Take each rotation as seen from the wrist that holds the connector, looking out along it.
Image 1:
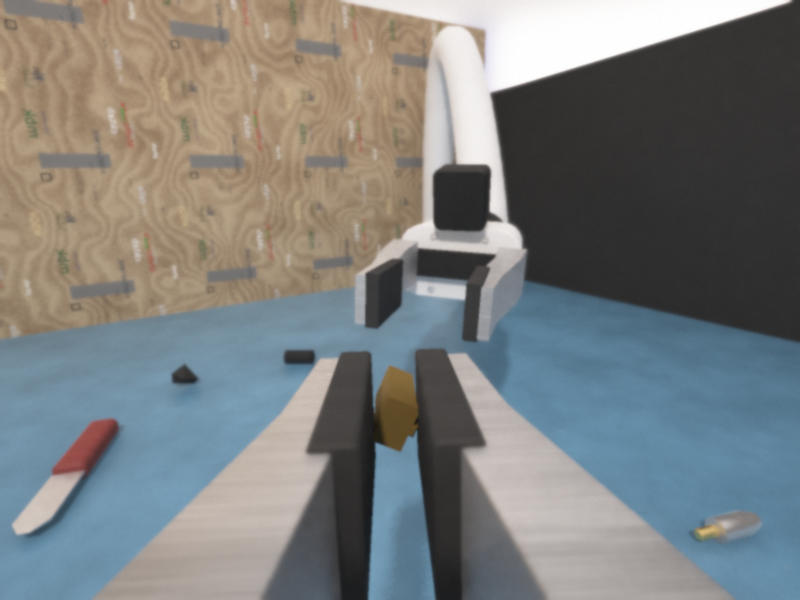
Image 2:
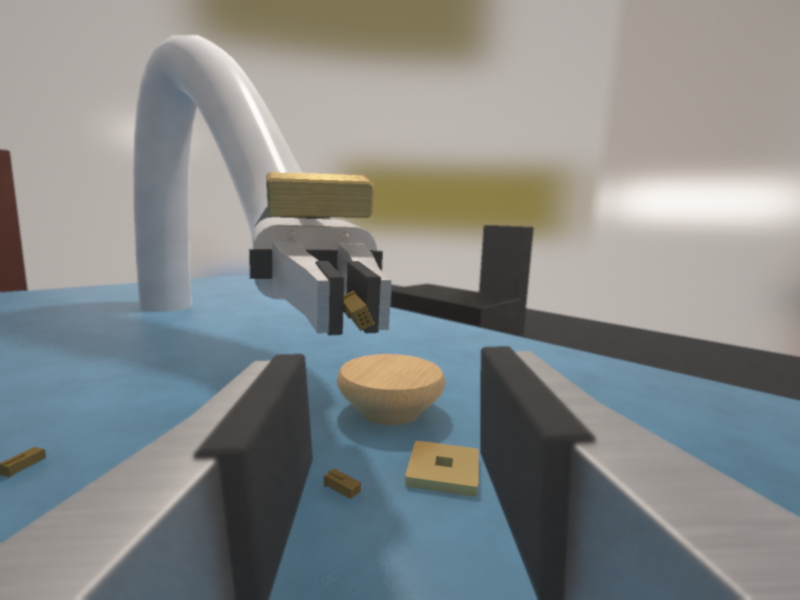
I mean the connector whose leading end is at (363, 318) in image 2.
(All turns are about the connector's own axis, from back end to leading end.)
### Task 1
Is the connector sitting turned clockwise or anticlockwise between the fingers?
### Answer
Clockwise
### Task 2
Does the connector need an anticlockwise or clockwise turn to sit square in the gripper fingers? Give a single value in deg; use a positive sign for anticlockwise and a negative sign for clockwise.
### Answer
25
